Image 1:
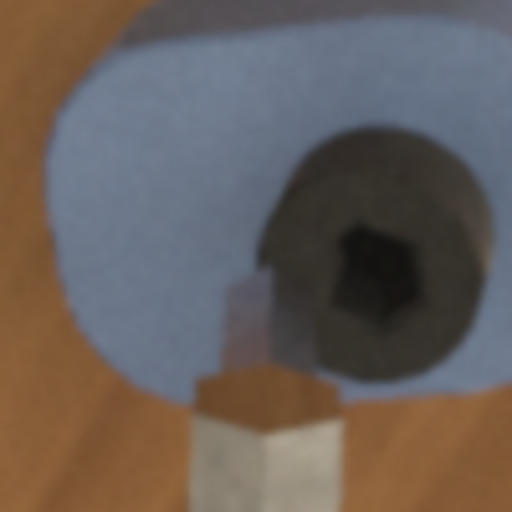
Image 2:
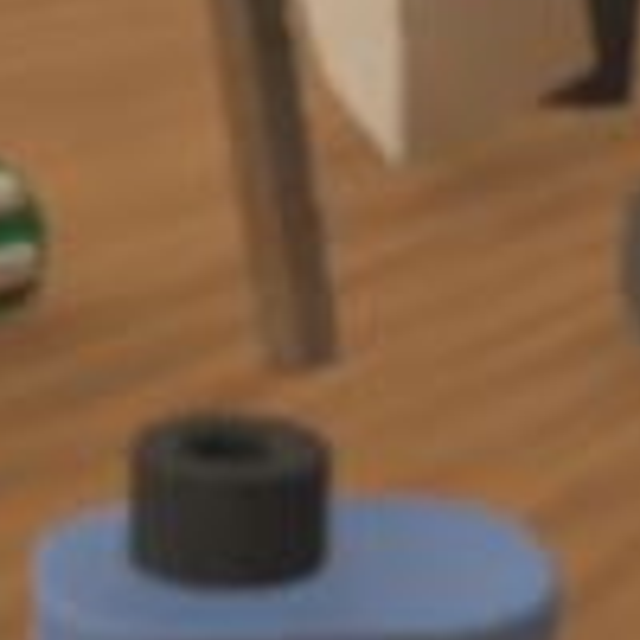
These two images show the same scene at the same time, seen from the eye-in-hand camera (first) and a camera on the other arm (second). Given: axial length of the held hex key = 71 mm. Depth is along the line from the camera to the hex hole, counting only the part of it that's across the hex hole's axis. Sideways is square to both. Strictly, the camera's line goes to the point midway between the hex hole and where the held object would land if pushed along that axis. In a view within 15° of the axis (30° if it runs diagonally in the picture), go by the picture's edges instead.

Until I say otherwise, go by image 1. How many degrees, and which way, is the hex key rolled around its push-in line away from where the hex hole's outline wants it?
11° clockwise.

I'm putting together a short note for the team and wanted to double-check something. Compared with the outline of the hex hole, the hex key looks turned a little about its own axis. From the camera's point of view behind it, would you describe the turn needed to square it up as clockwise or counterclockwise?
Counterclockwise

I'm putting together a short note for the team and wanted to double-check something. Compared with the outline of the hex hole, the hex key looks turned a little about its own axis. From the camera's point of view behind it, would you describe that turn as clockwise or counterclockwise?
Clockwise

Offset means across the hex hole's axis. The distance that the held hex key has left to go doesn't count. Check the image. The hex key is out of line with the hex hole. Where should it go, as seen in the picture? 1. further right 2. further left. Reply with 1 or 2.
1

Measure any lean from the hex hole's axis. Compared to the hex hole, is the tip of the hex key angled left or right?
Left.

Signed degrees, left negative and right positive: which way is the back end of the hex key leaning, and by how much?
+9°

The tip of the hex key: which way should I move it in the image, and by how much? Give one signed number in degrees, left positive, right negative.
-9°

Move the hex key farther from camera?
No

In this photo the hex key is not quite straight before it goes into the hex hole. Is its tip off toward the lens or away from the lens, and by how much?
Away from the lens, 5°
